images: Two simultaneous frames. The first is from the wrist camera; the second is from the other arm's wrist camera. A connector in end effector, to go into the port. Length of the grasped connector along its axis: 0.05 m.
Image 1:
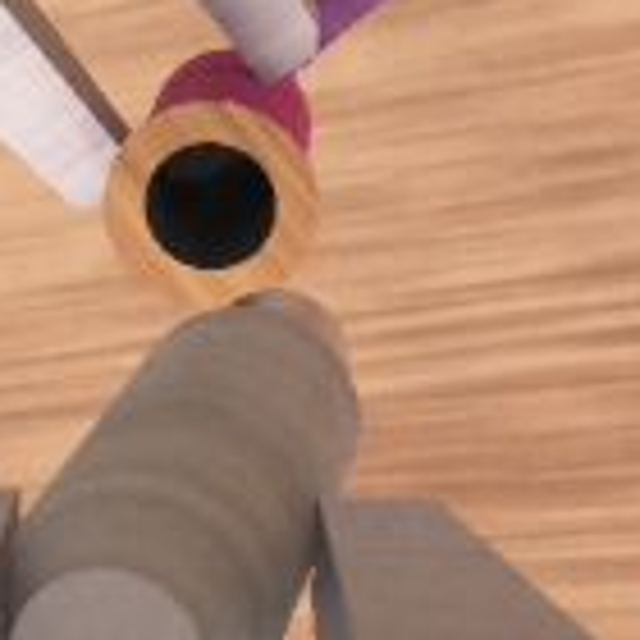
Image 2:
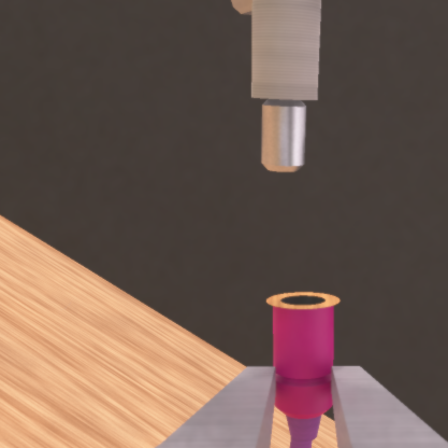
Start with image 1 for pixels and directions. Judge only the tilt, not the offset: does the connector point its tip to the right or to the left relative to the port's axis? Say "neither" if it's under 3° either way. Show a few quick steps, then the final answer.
Tip at (281, 354)
30 mm back along its center line: (193, 510)
If it were straight, that would be at (253, 552)
The difference has a component of 67.6 px to the left
At about 20.01 px/mm, that's 67.6 / 20.01 = 3.4 mm
Its back end leans asin(3.4 / 30) = 7° that way, so its tip points to the right
Answer: right

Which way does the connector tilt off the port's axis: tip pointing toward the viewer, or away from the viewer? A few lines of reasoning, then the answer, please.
Tip at (281, 354)
30 mm back along its center line: (193, 510)
If it were straight, that would be at (253, 552)
The difference has a component of 27.6 px toward the viewer
At about 18.52 px/mm, that's 27.6 / 18.52 = 1.5 mm
Its back end leans asin(1.5 / 30) = 3° that way, so its tip points away from the viewer
Answer: away

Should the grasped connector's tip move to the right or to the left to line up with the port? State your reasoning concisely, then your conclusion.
Tip at (281, 354), port at (210, 206)
Gap along the axis ≈ 26.6 mm
Pushed straight in, it lands at (298, 229)
Its miss has a component of 91.3 px to the right
Scale that way ≈ 14.1 px/mm
Offset = 91.3 / 14.1 = 6.5 mm
Answer: left
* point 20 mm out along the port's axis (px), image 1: (187, 293)
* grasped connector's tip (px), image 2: (282, 169)
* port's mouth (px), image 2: (303, 300)
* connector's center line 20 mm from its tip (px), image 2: (285, 66)
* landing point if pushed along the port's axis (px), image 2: (284, 295)

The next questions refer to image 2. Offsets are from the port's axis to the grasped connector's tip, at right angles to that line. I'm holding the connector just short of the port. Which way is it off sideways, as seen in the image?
Left.

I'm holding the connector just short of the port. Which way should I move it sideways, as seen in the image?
Right.

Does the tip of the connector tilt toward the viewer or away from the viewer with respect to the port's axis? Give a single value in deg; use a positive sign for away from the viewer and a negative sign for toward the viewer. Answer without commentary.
7
